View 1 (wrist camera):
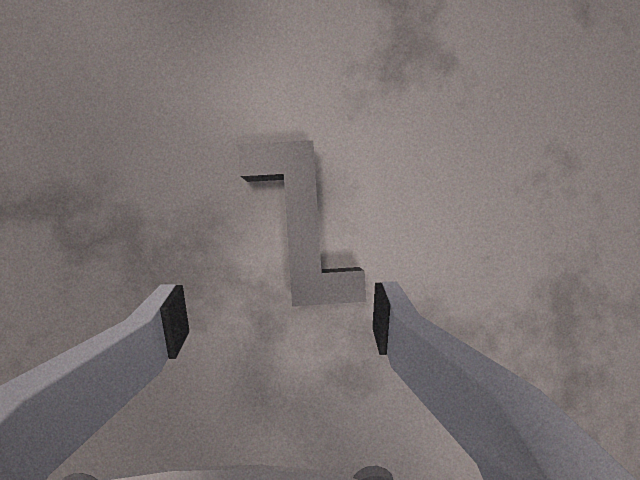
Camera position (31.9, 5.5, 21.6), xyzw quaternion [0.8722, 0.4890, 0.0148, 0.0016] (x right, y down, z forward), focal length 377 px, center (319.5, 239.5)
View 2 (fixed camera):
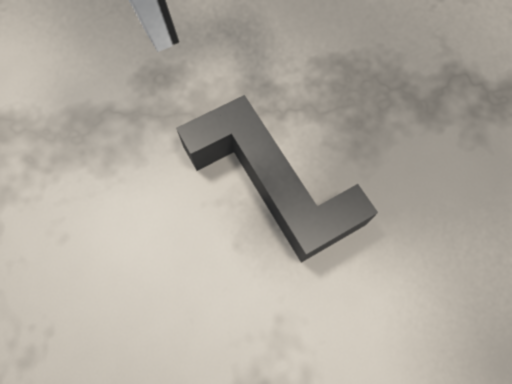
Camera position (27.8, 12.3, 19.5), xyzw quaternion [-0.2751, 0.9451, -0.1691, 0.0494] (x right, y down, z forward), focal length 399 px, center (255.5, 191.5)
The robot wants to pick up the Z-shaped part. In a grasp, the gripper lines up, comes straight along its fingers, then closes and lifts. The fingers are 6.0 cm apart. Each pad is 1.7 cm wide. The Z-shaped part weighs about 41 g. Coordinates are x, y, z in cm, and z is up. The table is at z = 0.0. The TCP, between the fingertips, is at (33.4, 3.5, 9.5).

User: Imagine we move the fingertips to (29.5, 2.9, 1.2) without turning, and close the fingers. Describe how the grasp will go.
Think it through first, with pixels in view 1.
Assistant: Open fingertips: (190, 222) and (302, 221)
Their height above the table: 1.2 cm
Way in: a finger hits the Z-shaped part at (307, 244).
Answer: A finger hits the Z-shaped part on the way in.

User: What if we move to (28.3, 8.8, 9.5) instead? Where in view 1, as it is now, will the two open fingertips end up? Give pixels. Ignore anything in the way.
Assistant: (245, 85) and (431, 85)

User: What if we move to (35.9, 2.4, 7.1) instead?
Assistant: (217, 365) and (372, 362)

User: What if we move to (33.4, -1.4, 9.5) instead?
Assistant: (57, 387) and (246, 383)

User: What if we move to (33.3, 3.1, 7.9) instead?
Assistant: (191, 302) and (356, 299)
